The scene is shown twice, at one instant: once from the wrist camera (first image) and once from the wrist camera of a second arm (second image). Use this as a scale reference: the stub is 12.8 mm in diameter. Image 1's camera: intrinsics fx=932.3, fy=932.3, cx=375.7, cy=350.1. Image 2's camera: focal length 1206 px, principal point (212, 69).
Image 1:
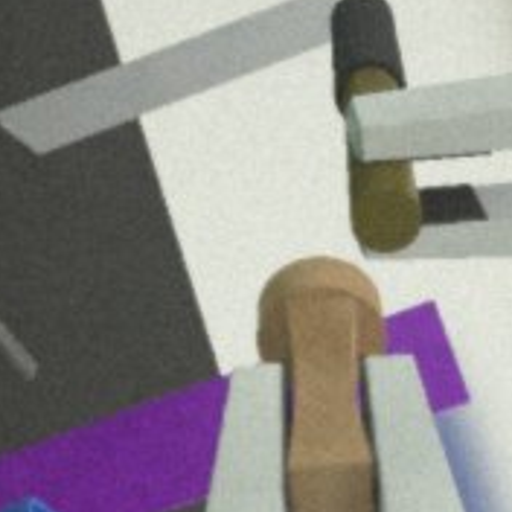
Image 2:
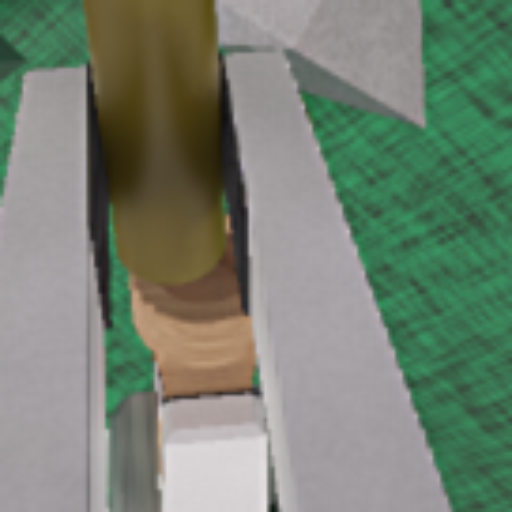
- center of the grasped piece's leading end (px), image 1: (319, 309)
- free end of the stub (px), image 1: (386, 222)
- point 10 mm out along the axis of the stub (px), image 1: (389, 251)
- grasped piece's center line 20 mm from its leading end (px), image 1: (324, 385)
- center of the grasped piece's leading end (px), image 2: (203, 264)
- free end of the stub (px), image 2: (170, 240)
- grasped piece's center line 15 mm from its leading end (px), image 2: (205, 333)
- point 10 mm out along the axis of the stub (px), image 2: (175, 293)
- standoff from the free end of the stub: 20 mm
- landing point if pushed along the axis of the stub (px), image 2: (197, 161)
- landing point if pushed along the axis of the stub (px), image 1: (319, 244)
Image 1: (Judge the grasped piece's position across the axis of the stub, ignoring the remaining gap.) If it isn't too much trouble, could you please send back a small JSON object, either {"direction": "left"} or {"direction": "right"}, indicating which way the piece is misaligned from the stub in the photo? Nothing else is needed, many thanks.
{"direction": "left"}
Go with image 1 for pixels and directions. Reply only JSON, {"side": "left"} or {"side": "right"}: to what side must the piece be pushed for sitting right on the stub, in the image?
{"side": "right"}
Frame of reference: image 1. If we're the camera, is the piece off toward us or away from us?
away from us
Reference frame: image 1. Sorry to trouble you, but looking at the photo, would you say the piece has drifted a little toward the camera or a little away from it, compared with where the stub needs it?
away
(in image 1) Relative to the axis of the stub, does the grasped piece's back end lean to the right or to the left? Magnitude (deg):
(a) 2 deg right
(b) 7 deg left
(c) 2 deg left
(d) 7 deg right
a
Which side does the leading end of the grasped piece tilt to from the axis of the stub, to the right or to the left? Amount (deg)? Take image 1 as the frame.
left, 2 deg
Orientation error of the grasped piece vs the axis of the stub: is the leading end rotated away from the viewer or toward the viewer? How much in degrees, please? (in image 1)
away, 1 deg
